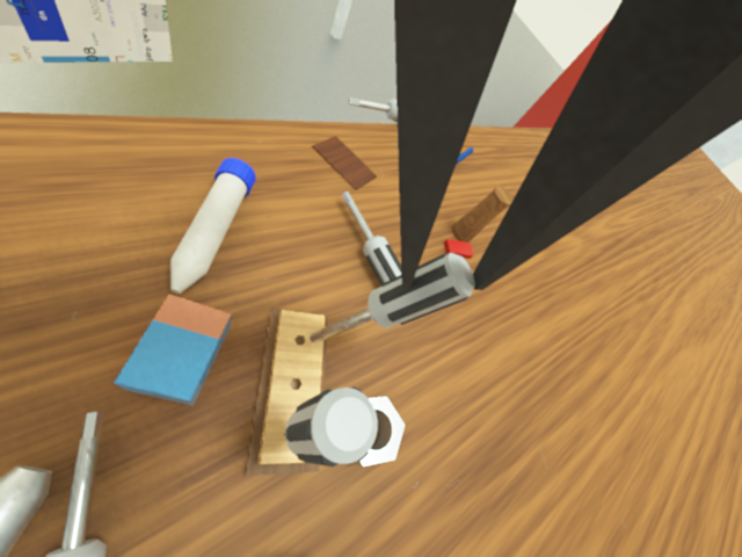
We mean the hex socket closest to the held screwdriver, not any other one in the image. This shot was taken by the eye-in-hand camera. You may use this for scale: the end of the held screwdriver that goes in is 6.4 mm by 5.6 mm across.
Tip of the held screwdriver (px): [313, 338]
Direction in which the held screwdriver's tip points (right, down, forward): [-0.78, 0.39, 0.49]
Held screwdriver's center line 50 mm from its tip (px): [383, 308]
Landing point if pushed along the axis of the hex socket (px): [310, 341]
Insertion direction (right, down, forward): [-0.41, 0.44, 0.80]
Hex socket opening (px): [300, 340]
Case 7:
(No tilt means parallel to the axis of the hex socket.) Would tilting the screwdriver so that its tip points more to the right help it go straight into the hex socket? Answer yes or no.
yes
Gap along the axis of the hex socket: 6.0 mm
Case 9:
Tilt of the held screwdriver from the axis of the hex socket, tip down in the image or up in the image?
Down
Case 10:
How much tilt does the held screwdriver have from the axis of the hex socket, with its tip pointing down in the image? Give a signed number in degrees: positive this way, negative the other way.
6
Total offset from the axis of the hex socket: 6.0 mm
